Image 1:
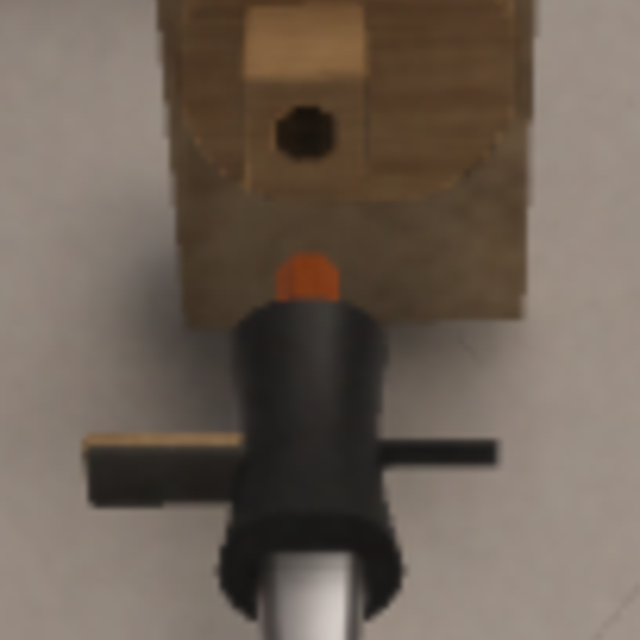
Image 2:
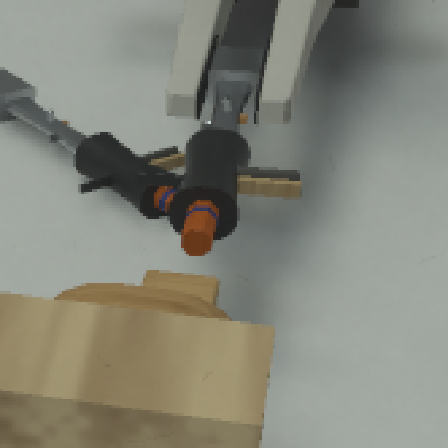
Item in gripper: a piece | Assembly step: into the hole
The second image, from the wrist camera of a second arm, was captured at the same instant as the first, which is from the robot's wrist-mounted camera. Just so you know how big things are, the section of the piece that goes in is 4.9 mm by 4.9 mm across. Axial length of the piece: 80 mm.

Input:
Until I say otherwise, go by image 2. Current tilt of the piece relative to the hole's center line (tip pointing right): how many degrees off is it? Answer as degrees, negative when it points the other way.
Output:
0.2
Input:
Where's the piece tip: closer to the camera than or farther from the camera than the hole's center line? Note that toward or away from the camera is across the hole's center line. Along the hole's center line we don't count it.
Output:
Farther
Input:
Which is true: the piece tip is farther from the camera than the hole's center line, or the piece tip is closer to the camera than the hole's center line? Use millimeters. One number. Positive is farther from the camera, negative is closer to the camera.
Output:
1
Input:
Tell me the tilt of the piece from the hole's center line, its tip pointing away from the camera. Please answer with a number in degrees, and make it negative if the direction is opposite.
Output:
-0.8
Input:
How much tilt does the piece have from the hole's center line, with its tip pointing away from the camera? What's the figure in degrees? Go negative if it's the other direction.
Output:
-0.8
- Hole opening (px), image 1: (306, 135)
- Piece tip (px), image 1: (307, 280)
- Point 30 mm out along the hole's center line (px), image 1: (306, 324)
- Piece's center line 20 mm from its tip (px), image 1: (308, 434)
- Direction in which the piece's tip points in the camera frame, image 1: [-0.01, -0.62, 0.78]
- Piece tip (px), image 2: (196, 243)
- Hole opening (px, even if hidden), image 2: (180, 303)
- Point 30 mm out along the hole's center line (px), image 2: (203, 211)
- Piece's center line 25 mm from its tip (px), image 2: (212, 177)
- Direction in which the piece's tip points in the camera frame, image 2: [-0.22, 0.52, -0.83]
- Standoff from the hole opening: 21 mm
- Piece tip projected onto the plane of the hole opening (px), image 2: (179, 312)
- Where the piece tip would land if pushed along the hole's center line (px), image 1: (307, 150)
